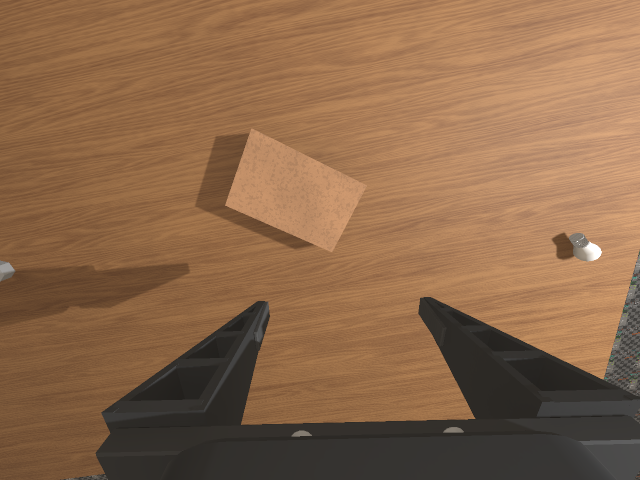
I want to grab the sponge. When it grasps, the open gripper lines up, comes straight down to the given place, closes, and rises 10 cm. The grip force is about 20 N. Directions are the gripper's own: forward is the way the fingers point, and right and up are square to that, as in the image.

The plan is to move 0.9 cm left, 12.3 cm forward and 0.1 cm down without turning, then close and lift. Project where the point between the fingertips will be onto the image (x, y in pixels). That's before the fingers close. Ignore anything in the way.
(322, 237)

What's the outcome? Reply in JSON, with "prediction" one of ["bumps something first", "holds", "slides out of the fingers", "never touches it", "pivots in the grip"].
{"prediction": "slides out of the fingers"}

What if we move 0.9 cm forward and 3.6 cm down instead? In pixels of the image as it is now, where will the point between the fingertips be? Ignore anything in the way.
(341, 349)

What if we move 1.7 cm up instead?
(344, 278)

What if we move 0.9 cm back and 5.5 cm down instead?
(344, 400)

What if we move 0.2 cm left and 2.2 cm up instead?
(341, 268)

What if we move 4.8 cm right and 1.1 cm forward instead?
(426, 293)

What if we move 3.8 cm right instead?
(416, 305)

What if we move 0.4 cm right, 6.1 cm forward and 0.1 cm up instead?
(341, 258)
